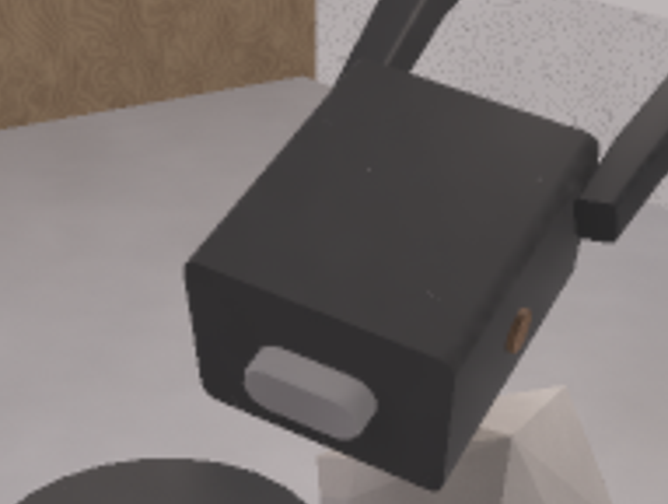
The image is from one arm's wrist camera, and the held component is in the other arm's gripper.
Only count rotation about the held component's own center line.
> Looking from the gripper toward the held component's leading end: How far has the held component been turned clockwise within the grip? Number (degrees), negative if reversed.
-13
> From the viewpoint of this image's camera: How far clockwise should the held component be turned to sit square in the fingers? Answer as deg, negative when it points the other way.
-13
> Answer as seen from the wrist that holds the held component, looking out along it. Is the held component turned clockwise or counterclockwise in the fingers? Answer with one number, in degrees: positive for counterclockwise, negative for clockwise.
13
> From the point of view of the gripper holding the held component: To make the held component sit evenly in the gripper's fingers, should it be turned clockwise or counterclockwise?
clockwise
